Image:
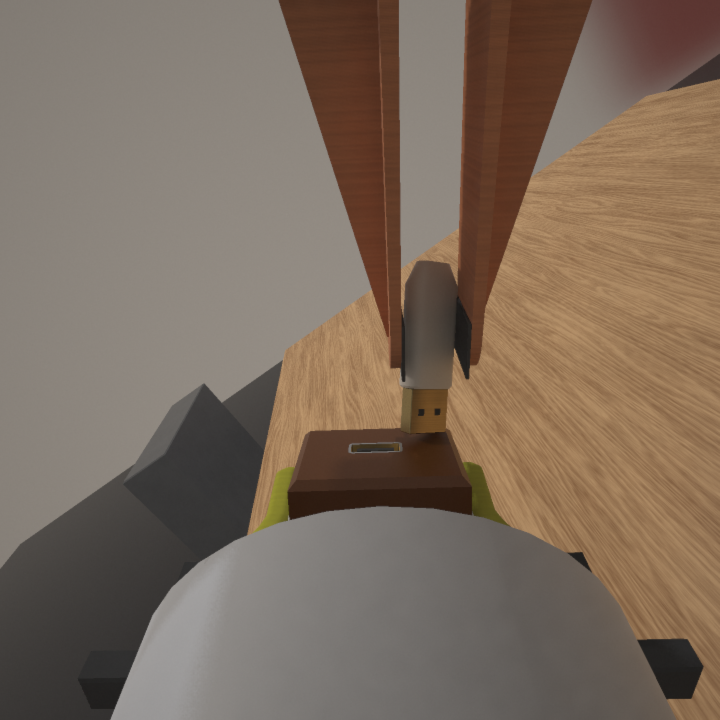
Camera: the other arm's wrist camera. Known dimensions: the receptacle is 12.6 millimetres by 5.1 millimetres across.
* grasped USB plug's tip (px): (423, 431)
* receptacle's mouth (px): (375, 447)
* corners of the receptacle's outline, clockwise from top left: (351, 444), (399, 443), (400, 451), (350, 452)
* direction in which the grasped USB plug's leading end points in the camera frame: [-0.05, 1.00, 0.05]
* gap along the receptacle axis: 1.4 mm
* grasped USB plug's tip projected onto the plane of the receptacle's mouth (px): (423, 436)
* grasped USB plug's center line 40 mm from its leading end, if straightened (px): (421, 282)
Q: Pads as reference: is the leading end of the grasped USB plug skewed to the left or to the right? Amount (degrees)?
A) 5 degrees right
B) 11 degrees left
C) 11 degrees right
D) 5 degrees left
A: D
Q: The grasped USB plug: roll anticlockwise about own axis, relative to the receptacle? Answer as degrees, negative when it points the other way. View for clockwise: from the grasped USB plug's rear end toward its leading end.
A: 30
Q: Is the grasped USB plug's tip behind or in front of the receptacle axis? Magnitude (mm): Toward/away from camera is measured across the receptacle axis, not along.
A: behind, 6.9 mm
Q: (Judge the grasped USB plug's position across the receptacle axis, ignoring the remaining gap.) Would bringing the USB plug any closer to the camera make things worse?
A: No
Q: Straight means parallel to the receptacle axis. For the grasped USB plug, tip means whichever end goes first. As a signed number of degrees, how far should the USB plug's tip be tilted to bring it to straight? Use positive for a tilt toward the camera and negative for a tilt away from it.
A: -12°
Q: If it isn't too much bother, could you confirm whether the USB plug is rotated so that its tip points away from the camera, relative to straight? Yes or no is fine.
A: No
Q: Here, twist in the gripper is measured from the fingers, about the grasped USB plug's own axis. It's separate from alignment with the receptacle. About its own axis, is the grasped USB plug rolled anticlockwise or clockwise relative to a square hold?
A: anticlockwise
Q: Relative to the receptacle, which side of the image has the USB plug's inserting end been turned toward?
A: Left
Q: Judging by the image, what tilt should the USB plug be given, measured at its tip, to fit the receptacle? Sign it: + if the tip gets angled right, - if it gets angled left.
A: 5°
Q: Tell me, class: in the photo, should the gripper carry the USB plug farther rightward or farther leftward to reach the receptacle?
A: It should carry it farther leftward.
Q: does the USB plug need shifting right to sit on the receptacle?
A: no
